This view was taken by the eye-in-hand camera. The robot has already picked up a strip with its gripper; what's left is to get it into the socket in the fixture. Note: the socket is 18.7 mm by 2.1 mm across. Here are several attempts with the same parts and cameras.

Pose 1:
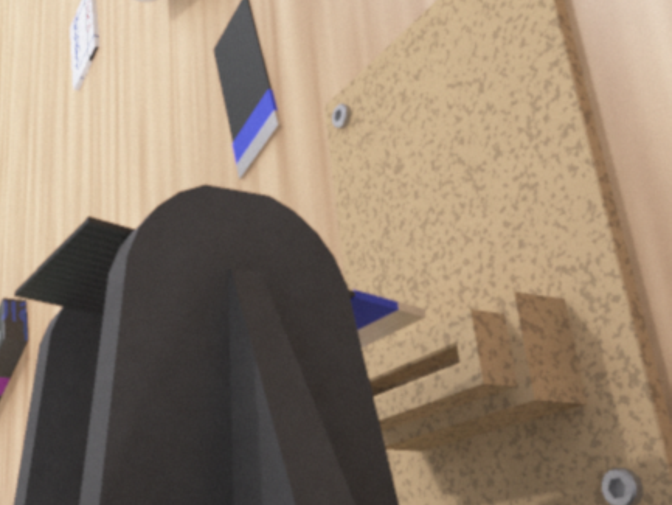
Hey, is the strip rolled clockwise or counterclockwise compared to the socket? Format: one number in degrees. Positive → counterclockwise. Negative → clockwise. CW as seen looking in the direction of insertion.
3
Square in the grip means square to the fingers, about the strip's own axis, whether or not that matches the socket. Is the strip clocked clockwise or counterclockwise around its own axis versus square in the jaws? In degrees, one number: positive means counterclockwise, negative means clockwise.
5
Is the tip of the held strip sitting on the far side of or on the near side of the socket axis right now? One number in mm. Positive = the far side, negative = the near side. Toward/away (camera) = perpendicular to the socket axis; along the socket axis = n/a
-3
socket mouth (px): (405, 374)
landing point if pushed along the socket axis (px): (425, 345)
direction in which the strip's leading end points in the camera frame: [0.86, 0.22, 0.46]

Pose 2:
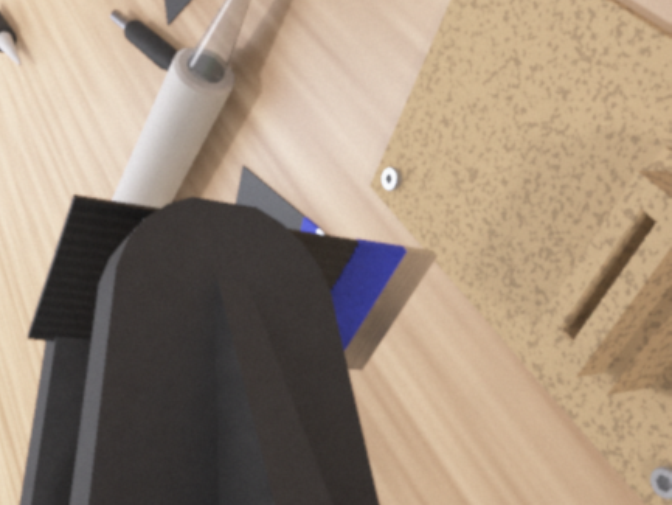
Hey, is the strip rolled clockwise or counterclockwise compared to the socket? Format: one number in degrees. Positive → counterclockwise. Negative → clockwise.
0
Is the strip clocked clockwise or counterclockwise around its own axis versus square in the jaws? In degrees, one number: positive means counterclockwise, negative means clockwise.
30
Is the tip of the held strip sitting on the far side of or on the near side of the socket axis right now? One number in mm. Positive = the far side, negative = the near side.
6
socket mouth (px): (605, 278)
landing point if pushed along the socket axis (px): (568, 296)
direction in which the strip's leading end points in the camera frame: [0.91, 0.11, 0.39]

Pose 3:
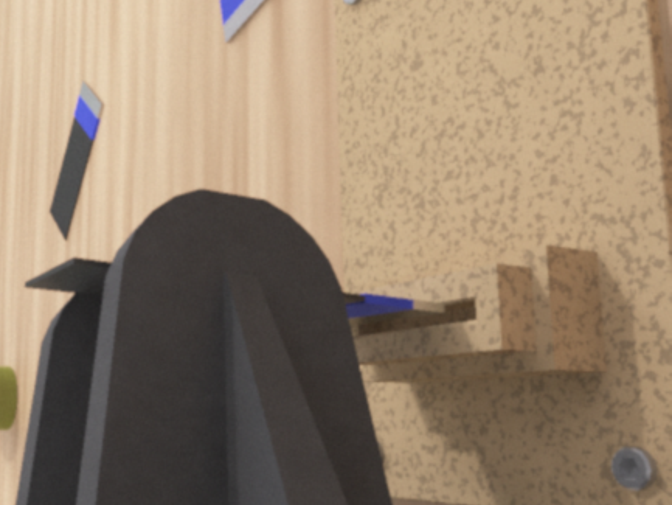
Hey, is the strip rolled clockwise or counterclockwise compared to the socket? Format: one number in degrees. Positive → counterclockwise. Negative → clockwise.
-1
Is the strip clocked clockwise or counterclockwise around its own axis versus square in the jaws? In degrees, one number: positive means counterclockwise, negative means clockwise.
-13
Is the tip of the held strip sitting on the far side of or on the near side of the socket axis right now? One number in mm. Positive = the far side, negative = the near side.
2
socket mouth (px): (410, 319)
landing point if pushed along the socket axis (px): (397, 315)
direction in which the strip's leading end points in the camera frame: [0.91, 0.11, 0.39]

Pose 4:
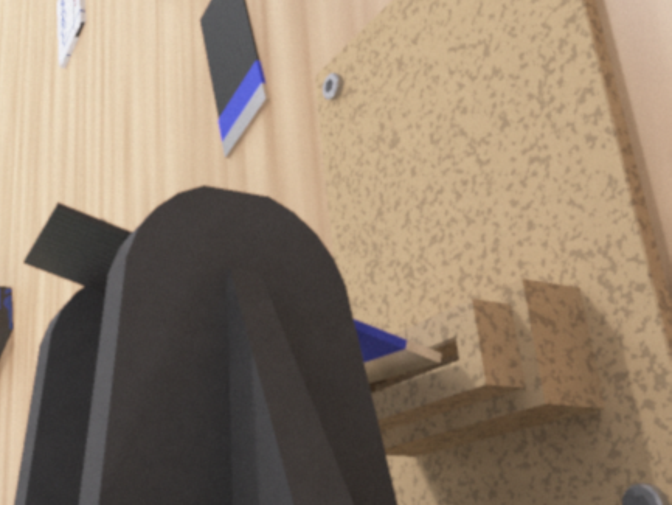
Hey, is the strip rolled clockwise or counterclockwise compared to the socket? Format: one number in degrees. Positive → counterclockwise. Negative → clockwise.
-6
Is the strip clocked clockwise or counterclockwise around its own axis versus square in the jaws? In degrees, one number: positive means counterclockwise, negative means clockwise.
-6
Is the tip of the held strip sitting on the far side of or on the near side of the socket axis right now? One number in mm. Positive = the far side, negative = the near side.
0
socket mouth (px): (397, 372)
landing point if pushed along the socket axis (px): (399, 373)
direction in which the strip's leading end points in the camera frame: [0.91, 0.36, 0.22]
